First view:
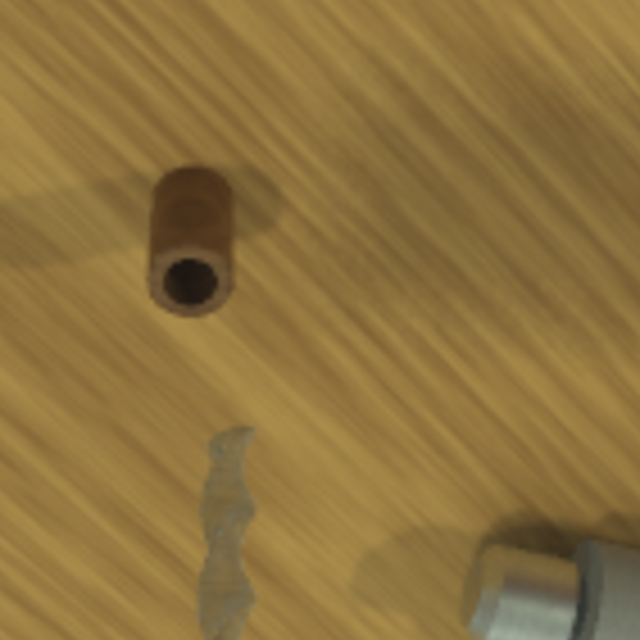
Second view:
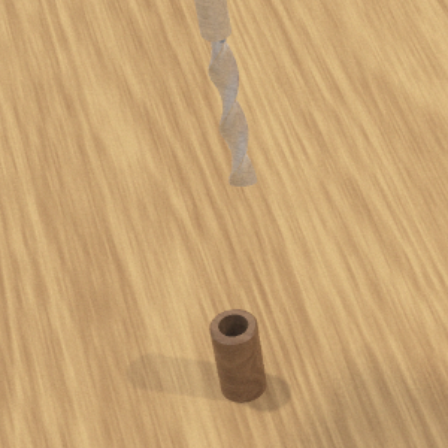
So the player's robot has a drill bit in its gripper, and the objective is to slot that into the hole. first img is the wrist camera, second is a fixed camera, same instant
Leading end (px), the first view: [231, 438]
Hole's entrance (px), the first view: [190, 282]
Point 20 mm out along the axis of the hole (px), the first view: [187, 380]
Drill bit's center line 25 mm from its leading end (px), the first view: [226, 606]
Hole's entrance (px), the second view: [233, 325]
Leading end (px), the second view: [243, 182]
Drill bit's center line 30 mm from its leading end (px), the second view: [220, 55]
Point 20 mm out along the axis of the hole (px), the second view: [221, 256]
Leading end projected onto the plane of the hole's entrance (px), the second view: [263, 316]
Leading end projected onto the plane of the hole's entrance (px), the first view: [231, 246]

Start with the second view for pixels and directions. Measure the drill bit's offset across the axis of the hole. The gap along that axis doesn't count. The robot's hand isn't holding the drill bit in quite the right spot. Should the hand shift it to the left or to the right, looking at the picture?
It should shift it to the left.

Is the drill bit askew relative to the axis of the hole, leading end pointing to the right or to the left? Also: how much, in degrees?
Right, 1°

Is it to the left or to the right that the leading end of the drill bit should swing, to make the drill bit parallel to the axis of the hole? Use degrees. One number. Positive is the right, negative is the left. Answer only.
-1

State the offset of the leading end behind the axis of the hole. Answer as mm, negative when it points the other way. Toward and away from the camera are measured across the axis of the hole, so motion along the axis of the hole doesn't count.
+1
